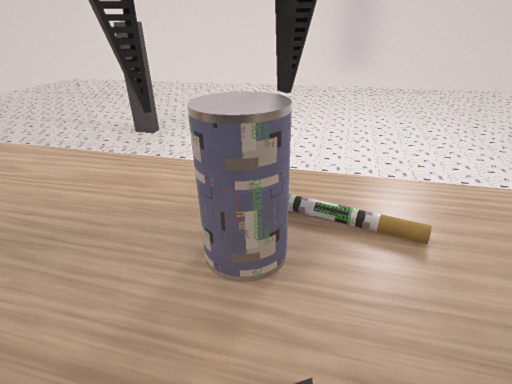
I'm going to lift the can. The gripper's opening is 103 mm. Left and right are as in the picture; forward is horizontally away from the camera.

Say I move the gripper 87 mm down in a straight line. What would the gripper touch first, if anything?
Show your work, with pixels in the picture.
Path of the gripper's tip: (221, 100) to (228, 204)
Height above the table: 117 mm to 30 mm
After 68 mm, the body of the gripper hits the can at (191, 100).
Answer: The can
